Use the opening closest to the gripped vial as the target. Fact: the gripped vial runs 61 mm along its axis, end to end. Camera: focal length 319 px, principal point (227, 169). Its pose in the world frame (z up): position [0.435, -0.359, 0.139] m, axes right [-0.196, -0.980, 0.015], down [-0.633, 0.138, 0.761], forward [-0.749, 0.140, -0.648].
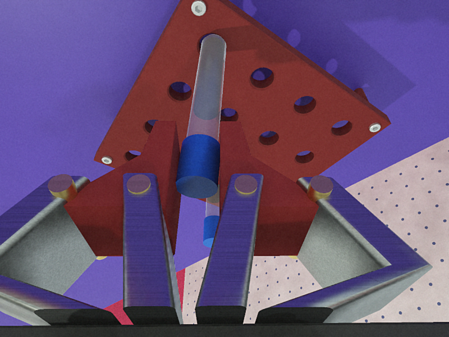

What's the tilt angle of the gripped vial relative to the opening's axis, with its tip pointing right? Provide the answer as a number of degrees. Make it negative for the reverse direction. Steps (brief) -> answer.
Tip at (214, 44)
50 mm back along its center line: (200, 153)
If it were straight, that would be at (211, 142)
The difference has a component of 11.1 px left
At about 3.76 px/mm, that's 11.1 / 3.76 = 3.0 mm
Its rear end leans asin(3.0 / 50) = 3° that way, so its tip points right
Answer: 3
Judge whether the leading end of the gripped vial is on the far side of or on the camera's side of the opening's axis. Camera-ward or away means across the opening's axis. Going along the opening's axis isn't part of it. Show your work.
Tip at (214, 44), opening at (211, 47)
Gap along the axis ≈ 1.9 mm
Pushed straight in, it lands at (214, 41)
Its miss has a component of 5.4 px towards the camera
Scale that way ≈ 2.56 px/mm
Offset = 5.4 / 2.56 = 2.1 mm
Answer: camera's side
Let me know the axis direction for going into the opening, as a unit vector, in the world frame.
[0.00, 0.00, -1.00]
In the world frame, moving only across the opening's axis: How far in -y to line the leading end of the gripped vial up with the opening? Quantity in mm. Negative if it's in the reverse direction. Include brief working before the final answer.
Move right ≈ -0.9 mm, along [-0.25, -0.97, 0.00]
Move away from the camera ≈ 2.1 mm, along [-0.97, 0.25, 0.00]
y: -0.9 × -0.97 + 2.1 × 0.25 = 1.4 mm
Answer: -1.4
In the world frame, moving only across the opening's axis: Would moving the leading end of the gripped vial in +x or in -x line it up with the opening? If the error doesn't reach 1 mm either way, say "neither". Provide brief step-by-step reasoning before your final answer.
Move right ≈ -0.9 mm, along [-0.25, -0.97, 0.00]
Move away from the camera ≈ 2.1 mm, along [-0.97, 0.25, 0.00]
x: -0.9 × -0.25 + 2.1 × -0.97 = -1.8 mm
Answer: -x
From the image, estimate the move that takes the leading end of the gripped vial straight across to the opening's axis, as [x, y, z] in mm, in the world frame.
[-1.8, 1.4, 0.0]
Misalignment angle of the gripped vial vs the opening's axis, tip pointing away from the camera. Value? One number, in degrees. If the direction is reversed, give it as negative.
-5
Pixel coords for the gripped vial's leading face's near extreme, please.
(214, 34)
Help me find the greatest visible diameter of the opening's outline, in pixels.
26 px
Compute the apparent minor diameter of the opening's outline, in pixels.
24 px
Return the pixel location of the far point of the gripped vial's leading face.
(213, 54)
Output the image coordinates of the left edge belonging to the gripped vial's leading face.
(202, 43)
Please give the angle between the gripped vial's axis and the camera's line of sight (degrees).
34 deg
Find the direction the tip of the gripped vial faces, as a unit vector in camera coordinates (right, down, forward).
[0.05, -0.82, 0.58]
